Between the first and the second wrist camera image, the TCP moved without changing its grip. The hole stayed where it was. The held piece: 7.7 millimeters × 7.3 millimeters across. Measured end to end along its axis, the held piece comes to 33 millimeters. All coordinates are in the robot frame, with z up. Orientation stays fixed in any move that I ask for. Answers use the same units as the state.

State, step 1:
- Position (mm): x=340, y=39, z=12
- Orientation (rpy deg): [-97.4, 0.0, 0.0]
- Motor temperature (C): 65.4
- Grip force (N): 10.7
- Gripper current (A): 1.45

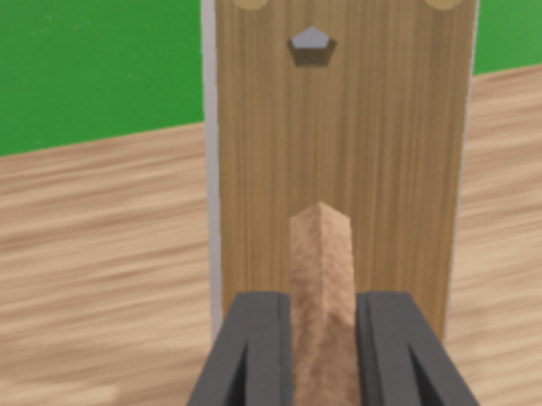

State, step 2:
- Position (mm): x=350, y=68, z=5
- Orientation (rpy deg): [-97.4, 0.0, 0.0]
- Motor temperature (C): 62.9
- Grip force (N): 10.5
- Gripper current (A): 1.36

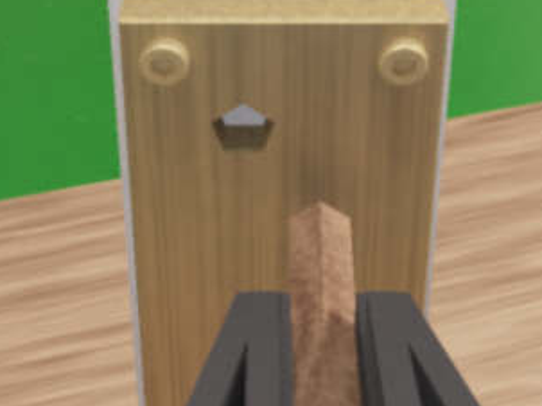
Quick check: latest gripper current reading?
1.36 A
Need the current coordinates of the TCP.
x=350, y=68, z=5
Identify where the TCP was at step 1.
x=340, y=39, z=12
